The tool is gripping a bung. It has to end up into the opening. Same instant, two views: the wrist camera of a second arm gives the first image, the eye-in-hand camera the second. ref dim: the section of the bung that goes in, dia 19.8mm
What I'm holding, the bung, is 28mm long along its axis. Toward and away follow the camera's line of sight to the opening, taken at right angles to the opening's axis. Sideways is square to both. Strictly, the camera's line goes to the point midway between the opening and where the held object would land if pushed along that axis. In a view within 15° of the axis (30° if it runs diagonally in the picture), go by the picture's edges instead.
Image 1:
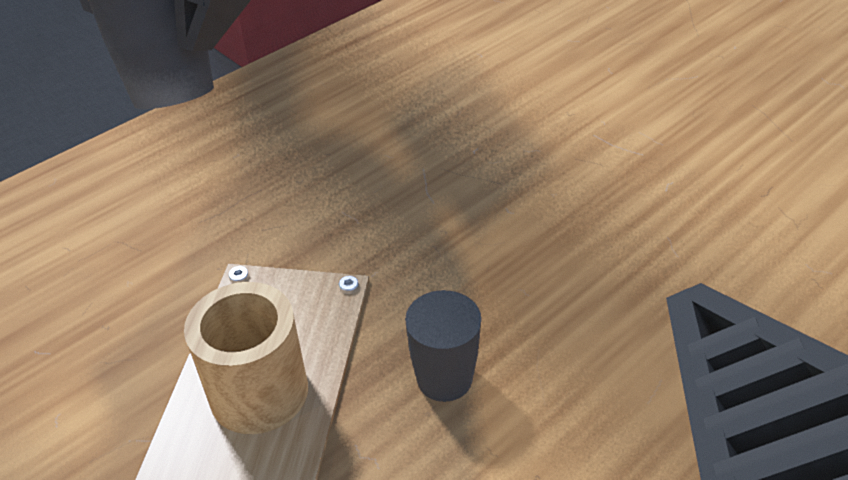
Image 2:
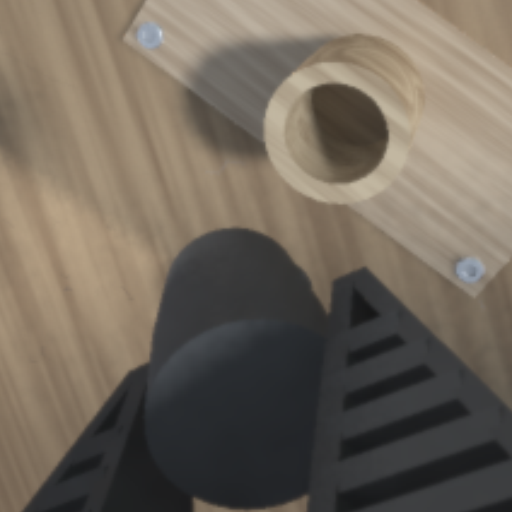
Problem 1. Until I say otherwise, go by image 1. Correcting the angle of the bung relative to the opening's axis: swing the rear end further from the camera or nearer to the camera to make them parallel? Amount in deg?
21° nearer
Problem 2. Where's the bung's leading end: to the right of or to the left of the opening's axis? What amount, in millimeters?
0.2 mm left
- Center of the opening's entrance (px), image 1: (239, 321)
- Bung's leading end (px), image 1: (174, 96)
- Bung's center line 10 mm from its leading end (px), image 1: (159, 48)
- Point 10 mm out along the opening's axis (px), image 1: (232, 296)
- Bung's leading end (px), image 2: (232, 289)
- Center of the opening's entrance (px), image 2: (335, 134)
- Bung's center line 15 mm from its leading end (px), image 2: (243, 351)
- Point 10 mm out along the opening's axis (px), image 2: (325, 148)
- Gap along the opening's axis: 72.3 mm
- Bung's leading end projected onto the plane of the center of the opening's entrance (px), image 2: (335, 133)
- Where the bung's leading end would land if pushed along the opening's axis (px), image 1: (238, 321)
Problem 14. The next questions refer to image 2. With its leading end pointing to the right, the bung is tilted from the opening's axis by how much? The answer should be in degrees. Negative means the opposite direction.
-21
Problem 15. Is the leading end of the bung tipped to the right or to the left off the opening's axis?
Left
